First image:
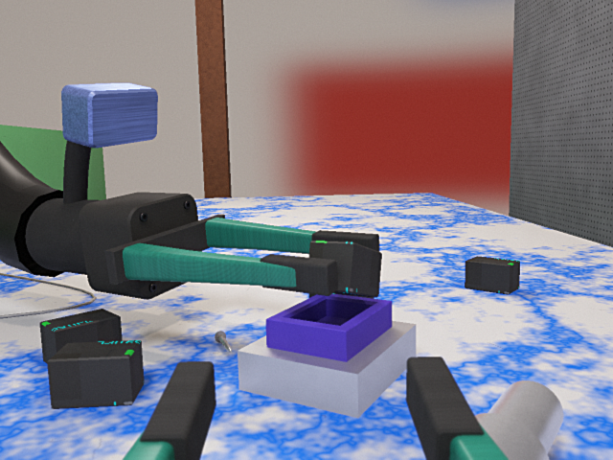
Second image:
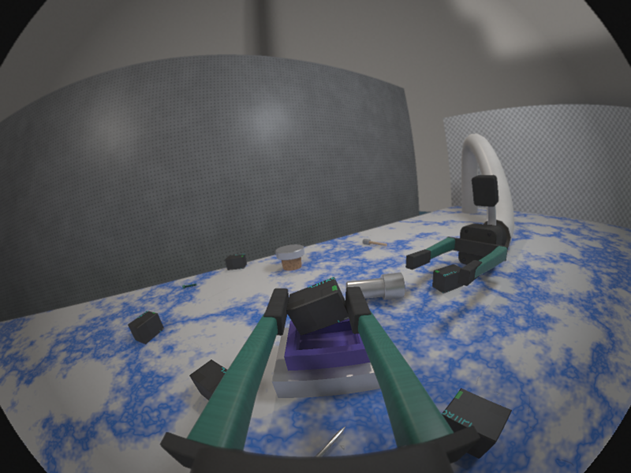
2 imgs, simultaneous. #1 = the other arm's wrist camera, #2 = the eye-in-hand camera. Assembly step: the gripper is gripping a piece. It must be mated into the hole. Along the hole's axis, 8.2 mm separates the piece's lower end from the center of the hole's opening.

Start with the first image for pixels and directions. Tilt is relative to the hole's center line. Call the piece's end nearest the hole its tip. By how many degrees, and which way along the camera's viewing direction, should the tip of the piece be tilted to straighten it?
16.1° away from the camera

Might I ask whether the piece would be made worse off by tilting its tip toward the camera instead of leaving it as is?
Yes

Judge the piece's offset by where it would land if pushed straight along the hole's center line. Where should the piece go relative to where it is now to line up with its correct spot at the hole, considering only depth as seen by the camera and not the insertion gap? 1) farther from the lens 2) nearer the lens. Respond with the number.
1

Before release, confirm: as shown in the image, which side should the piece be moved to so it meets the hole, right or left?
Left

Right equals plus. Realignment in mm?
-5 mm

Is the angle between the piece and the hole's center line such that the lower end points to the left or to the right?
Left

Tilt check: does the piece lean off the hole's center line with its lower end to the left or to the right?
Left
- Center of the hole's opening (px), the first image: (331,309)
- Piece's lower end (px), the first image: (343,293)
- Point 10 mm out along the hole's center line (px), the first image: (331,288)
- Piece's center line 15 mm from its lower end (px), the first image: (346,261)
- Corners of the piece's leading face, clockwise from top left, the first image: (307,289), (348,292), (376,297), (339,294)
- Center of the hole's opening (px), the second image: (325,333)
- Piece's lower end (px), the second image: (324,318)
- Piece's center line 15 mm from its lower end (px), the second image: (315,301)
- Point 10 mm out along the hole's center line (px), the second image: (324,321)
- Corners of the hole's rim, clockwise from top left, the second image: (298,324), (351,319), (357,342), (295,348)
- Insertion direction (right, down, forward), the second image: [0.12, 0.97, 0.22]
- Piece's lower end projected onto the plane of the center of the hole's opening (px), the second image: (325,328)
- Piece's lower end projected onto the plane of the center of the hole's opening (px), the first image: (343,310)
